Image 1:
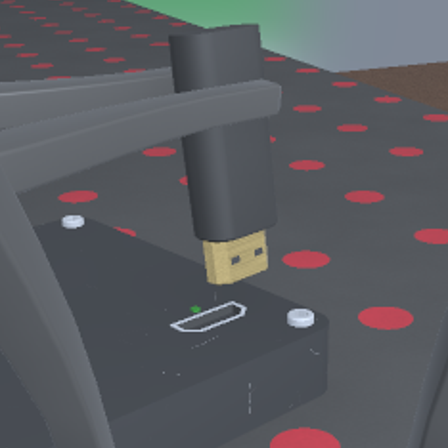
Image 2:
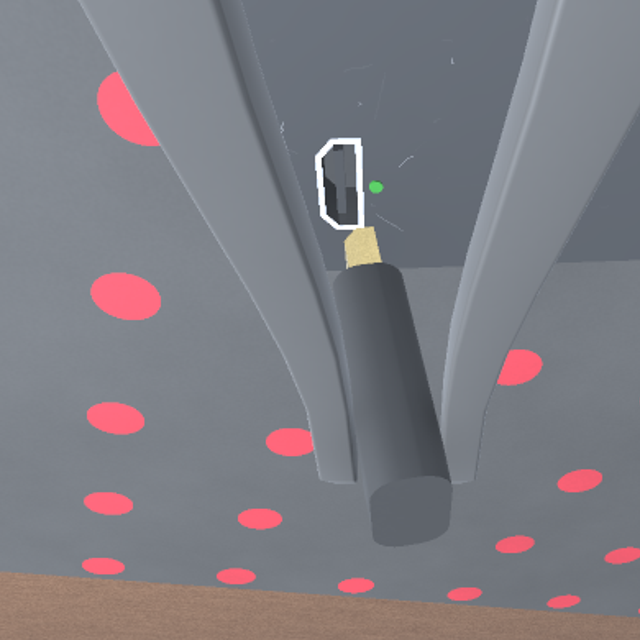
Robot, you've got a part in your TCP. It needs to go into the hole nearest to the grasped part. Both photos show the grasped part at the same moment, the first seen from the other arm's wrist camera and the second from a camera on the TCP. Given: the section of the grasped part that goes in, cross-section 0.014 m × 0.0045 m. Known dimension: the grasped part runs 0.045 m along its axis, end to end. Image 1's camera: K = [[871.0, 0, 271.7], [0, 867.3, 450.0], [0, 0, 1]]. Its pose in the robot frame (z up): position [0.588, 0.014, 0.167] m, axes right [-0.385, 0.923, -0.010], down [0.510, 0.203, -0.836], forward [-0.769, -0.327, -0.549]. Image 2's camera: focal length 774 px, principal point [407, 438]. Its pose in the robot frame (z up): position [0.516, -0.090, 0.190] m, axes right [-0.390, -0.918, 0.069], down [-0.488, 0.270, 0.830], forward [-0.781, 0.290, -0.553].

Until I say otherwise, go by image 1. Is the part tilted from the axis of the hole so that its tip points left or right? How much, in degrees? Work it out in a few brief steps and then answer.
Tip at [241, 274]
30 mm back along its center line: [224, 117]
If it were straight, that would be at [237, 118]
The difference has a component of 12.7 px left
At about 5.49 px/mm, that's 12.7 / 5.49 = 2.3 mm
Its rear end leans asin(2.3 / 30) = 4° that way, so its tip points right
Answer: Right, 4 degrees

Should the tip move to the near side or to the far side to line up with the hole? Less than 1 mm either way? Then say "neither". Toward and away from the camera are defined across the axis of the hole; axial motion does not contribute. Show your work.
Image 1: tip at [241, 274], hole at [212, 318]
Image 2: tip at [360, 262], hole at [340, 186]
Let g be the gap along the axis, d the offset away from image 1's camera, and s the offset to the right in image 1
s ≈ 6.2 mm
In image 1 it looks 8.3 mm out along the axis: 0.91 g + 0.41 d - 0.01 s = 8.3
In image 2 it looks 2.7 mm across the axis (right is positive): 0.78 d - 0.62 s = 2.7
Solving: g = 5.4 mm, d = 8.4 mm
Answer: Near side

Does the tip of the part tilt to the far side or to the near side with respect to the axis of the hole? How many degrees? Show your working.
If it were straight, the part would be seen about 68° from end-on
It's seen about 72° from end-on
Its rear end leans 72 - 68 = 4° to the far side, so its tip points to the near side
Answer: Near side, 4 degrees
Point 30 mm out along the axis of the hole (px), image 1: [204, 162]
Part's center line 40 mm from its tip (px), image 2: [404, 481]
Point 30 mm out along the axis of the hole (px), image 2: [345, 341]
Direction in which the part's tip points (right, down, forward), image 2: [-0.17, -0.81, 0.56]
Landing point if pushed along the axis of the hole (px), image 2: [359, 238]
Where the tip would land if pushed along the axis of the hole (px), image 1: [242, 299]
